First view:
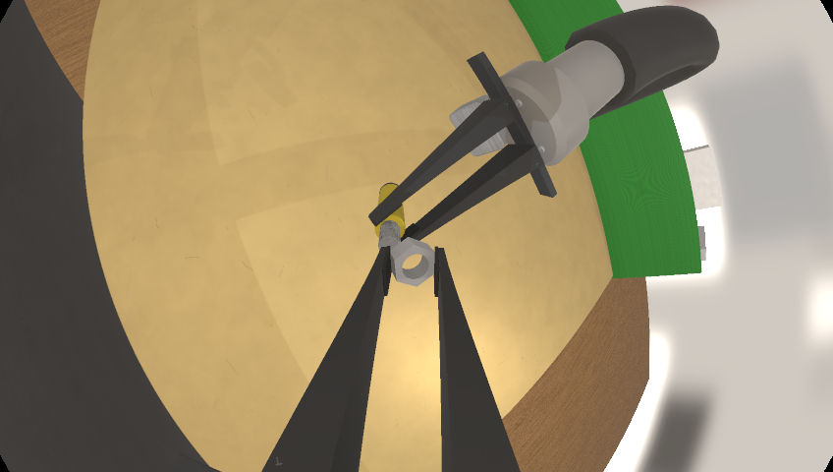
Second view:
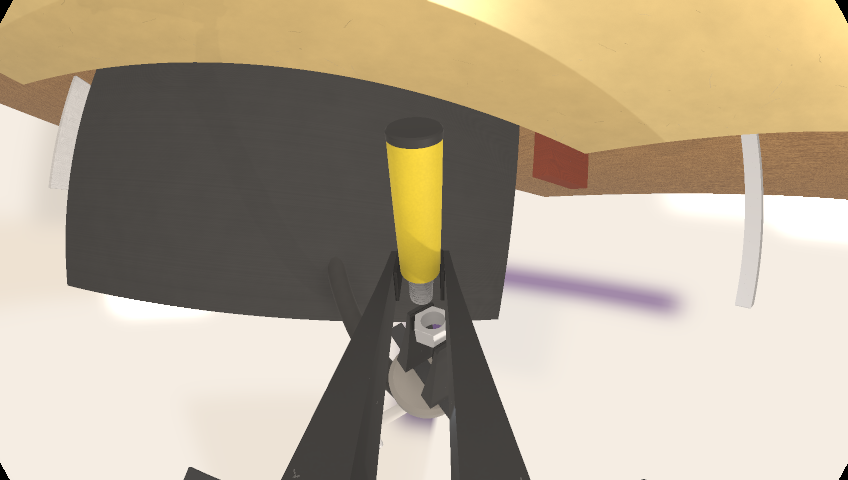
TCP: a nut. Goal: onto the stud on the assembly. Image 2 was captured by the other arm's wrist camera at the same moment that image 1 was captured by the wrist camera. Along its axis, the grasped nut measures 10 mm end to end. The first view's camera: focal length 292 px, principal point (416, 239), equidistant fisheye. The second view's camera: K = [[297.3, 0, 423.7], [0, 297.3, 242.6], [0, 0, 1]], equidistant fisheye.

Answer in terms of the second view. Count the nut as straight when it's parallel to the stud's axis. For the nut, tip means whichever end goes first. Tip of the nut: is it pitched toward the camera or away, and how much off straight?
Away, 13°
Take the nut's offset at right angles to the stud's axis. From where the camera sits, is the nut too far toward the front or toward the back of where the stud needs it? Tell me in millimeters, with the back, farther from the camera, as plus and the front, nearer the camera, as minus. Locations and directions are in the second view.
-8.1 mm
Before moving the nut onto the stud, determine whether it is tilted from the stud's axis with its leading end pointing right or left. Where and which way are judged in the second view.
Left
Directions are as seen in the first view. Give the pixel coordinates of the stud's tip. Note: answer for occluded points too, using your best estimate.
(389, 246)
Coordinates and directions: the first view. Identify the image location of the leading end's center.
(409, 257)
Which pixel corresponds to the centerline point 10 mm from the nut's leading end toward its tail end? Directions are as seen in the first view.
(415, 266)
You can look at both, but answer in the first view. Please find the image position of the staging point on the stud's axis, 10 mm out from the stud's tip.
(389, 256)
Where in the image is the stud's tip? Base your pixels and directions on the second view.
(421, 295)
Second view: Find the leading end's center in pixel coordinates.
(432, 320)
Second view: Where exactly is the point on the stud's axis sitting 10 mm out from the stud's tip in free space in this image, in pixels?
(422, 306)
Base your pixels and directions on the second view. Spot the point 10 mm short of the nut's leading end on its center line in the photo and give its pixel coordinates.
(434, 332)
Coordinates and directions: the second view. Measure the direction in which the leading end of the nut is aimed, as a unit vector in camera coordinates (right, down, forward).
[-0.10, -0.85, -0.52]
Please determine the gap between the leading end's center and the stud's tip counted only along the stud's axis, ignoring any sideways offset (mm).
11.0
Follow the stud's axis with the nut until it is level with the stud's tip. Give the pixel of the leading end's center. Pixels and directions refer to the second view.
(432, 308)
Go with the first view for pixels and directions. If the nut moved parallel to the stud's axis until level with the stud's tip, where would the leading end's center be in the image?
(408, 246)
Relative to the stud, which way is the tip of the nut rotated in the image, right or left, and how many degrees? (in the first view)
Left, 14 degrees
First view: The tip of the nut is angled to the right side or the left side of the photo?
It is angled to the left side.
